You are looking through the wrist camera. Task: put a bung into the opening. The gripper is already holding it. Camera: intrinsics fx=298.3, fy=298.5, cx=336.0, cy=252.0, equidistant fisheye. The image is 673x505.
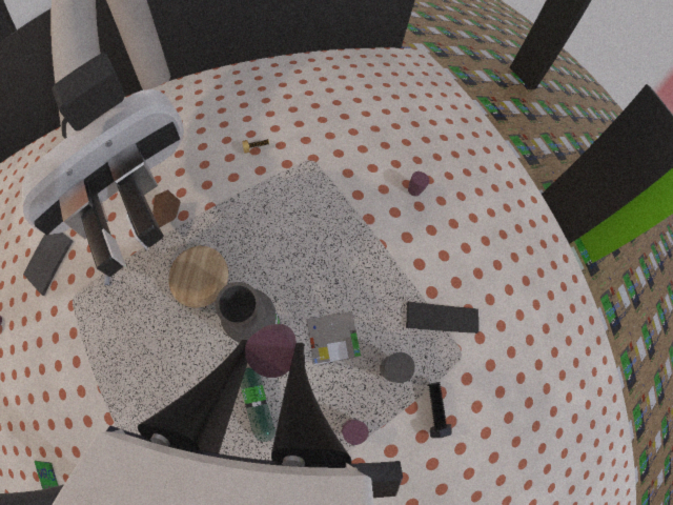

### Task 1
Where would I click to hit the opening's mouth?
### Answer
(237, 303)

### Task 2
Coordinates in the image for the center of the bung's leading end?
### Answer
(280, 339)

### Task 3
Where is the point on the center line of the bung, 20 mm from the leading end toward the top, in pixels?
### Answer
(271, 351)

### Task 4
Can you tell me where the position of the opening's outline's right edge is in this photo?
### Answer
(255, 304)

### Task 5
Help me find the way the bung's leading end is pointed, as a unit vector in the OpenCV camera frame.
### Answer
[0.00, 0.02, 1.00]

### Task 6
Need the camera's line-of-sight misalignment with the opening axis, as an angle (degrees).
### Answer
18°

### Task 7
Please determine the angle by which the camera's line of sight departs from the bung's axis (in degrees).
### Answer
19°

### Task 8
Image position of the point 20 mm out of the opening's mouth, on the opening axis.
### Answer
(228, 293)

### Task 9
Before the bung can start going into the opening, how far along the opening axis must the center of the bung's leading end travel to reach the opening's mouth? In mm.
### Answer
10.2 mm

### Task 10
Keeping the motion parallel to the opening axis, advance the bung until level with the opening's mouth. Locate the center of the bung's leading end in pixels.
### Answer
(281, 341)

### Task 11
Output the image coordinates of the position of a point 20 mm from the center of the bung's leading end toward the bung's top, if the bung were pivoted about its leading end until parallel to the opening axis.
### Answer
(276, 333)

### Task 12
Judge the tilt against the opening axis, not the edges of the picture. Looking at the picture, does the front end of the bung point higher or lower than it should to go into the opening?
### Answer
higher

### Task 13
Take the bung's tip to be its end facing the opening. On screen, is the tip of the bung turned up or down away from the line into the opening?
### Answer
up

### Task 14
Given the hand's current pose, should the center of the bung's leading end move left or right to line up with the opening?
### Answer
Left

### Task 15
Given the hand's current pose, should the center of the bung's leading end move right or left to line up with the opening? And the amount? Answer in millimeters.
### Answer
Left, 24.6 mm

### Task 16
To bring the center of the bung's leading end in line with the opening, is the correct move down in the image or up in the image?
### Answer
Up

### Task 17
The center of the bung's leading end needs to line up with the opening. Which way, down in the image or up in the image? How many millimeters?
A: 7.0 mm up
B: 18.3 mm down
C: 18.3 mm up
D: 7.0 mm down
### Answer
C
